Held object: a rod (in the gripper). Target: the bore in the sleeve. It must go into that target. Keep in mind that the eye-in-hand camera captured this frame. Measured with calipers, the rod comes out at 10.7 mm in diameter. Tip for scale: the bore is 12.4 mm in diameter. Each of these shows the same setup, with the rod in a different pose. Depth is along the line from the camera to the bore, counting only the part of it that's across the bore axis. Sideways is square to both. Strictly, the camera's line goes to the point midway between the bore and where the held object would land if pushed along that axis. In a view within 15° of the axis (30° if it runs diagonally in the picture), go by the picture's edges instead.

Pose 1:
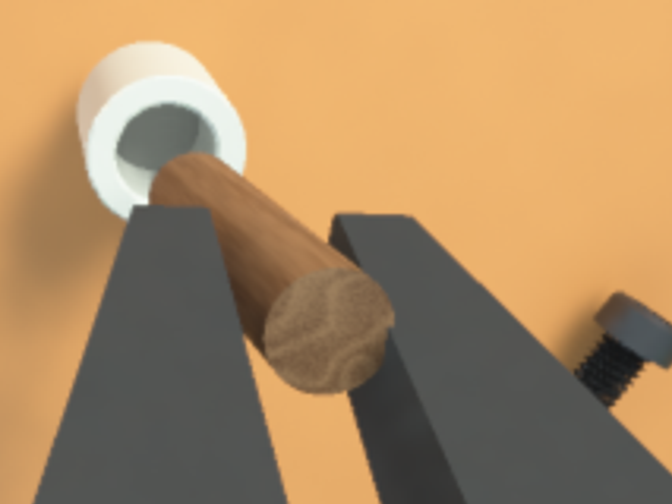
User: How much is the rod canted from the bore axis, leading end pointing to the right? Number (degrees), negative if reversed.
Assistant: -7
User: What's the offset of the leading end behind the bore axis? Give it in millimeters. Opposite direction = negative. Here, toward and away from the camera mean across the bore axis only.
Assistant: 2
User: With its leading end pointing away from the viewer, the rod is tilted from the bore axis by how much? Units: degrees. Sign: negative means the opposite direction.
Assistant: 0
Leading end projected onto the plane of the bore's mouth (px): (178, 164)

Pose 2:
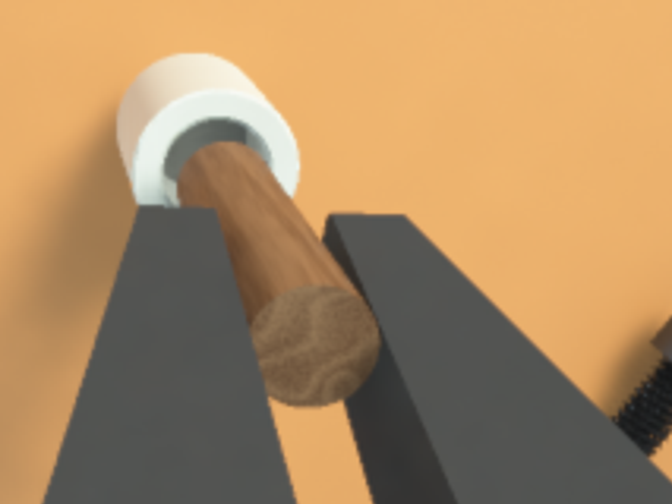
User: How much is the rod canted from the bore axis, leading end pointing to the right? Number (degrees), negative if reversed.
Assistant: 0
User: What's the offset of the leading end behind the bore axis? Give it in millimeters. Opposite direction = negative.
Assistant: 0
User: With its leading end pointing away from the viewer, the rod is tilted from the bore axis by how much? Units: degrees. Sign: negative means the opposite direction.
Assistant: 0
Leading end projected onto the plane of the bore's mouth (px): (215, 172)

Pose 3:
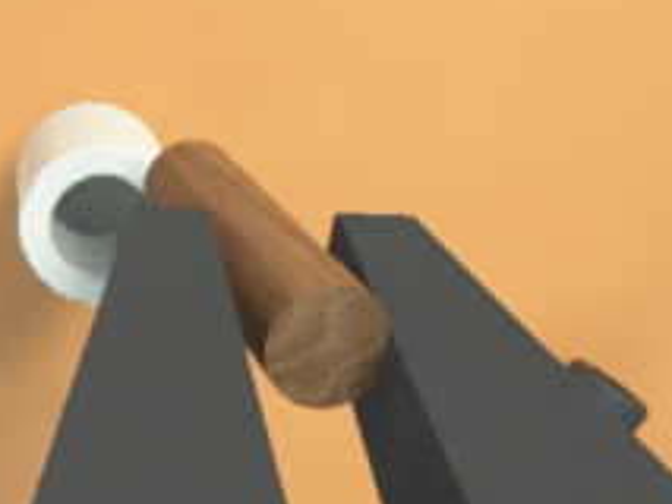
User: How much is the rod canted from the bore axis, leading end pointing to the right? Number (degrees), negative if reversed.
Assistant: -6
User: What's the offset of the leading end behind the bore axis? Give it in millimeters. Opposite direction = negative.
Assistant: -4
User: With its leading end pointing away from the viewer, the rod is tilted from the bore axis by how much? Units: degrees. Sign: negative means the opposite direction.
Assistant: -3
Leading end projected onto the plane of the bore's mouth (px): (182, 170)

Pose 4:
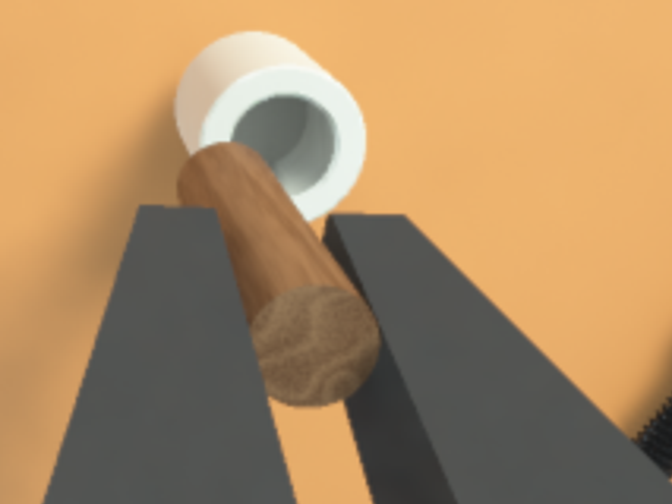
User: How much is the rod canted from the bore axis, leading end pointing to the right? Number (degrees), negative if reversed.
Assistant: 0
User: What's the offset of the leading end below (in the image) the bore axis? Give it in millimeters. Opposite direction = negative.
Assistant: 3
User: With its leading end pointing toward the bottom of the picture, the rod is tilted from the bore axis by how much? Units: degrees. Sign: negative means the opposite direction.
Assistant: 0
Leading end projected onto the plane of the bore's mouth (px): (215, 171)
